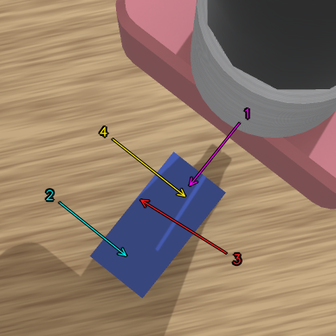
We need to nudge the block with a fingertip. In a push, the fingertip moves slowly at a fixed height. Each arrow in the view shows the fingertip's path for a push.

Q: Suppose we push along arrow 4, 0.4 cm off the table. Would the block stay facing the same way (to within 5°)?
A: No.

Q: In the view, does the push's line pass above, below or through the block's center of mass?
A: Above it

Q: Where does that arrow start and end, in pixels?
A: From (112, 139) to (184, 196)
